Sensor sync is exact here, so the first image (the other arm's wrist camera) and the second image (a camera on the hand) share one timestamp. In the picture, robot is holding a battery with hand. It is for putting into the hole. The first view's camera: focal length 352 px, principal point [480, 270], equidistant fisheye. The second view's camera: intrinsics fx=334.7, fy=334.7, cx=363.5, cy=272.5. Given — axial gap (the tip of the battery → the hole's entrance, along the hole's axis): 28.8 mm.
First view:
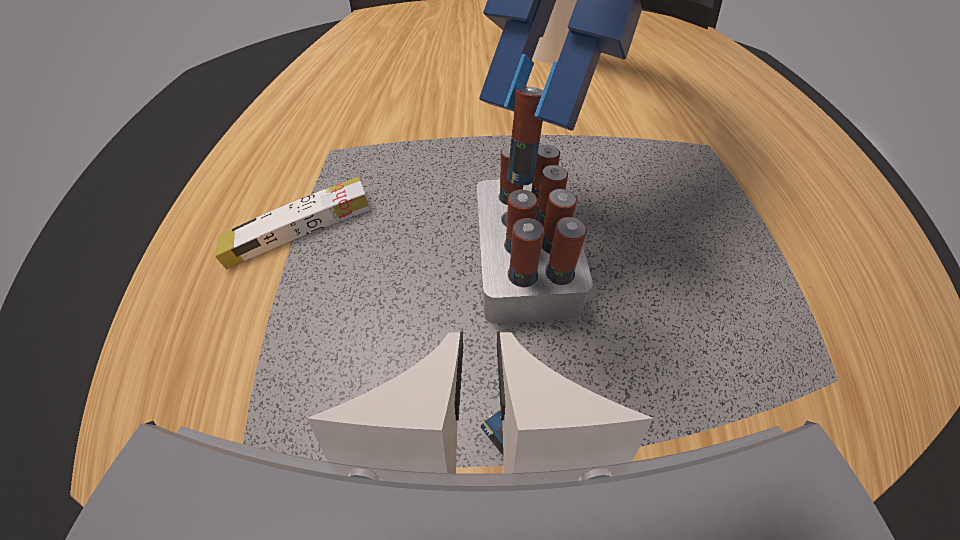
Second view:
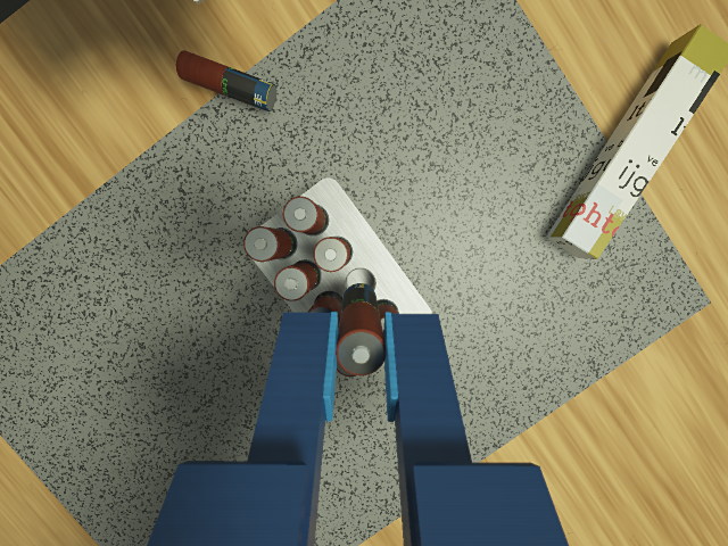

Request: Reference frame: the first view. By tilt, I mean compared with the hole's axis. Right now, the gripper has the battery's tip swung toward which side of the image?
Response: Left
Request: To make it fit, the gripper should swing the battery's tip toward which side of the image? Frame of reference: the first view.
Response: Right
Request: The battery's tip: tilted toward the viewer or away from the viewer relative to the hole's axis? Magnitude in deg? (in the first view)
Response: 7 degrees toward
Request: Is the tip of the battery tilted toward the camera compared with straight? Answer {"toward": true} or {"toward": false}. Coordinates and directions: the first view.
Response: {"toward": true}
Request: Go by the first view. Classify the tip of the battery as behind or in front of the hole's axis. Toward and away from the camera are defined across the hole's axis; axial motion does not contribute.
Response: Behind
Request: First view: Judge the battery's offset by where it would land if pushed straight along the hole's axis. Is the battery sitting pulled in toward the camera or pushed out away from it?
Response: Pushed out away from the camera, 2.7 mm.
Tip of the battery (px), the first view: [520, 178]
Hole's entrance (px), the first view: [514, 219]
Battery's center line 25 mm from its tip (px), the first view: [525, 137]
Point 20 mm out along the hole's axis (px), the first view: [516, 194]
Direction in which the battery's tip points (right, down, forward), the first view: [-0.05, 0.68, 0.73]
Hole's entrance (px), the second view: [360, 283]
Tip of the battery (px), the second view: [359, 299]
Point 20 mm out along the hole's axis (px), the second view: [360, 288]
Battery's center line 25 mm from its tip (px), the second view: [360, 320]
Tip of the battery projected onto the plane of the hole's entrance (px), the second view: [360, 289]
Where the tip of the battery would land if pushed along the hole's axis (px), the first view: [517, 216]
